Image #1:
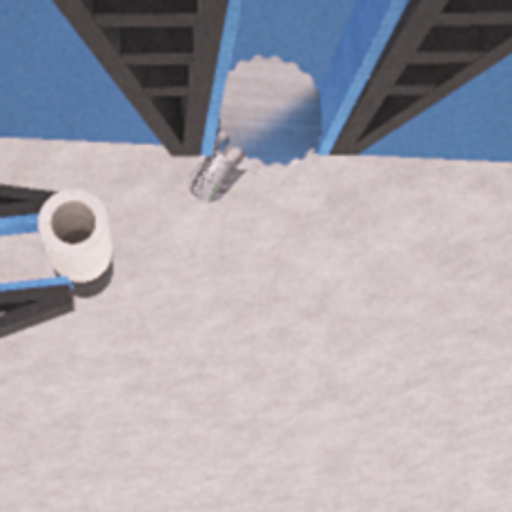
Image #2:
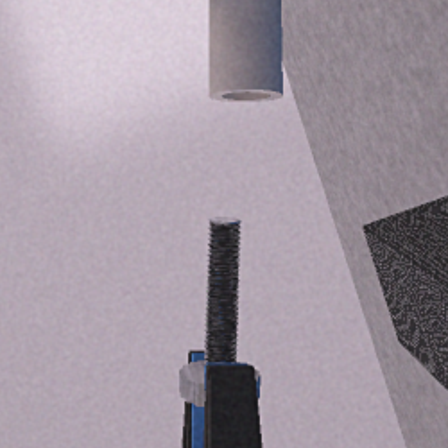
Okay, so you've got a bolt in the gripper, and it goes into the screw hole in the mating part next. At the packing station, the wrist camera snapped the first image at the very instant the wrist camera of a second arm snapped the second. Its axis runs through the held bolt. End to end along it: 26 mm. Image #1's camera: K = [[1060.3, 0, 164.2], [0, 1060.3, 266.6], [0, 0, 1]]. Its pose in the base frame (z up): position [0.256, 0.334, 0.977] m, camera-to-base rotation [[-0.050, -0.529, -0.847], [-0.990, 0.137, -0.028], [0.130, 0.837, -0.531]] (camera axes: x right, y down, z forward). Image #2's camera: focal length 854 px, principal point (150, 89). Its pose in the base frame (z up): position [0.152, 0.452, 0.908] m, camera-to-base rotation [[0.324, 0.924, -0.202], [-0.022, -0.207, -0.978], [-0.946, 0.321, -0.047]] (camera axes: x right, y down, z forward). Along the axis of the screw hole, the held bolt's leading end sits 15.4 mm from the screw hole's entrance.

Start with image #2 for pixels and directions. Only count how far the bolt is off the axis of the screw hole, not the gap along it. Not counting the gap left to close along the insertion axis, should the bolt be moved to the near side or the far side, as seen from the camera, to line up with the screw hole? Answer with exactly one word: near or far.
near
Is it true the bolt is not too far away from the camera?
No
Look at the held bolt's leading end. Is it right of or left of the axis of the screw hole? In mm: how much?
3.1 mm left
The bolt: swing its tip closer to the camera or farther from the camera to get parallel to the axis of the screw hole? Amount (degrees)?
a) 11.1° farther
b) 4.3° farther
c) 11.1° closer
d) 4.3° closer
a
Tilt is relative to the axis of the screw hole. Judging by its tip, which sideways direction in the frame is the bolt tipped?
Right
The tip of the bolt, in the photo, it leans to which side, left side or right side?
right
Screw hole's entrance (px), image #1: (73, 222)
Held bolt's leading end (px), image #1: (206, 185)
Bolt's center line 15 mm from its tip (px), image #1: (240, 145)
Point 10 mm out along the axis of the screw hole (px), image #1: (68, 201)
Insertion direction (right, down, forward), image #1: [-0.02, 0.22, 0.97]
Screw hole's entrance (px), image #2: (246, 96)
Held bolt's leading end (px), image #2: (224, 219)
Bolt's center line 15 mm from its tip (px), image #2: (221, 320)
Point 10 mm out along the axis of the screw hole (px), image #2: (246, 172)
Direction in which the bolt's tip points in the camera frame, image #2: [0.03, -1.00, -0.01]
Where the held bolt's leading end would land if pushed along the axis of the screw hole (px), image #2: (224, 116)
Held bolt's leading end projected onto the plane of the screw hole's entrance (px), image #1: (200, 218)
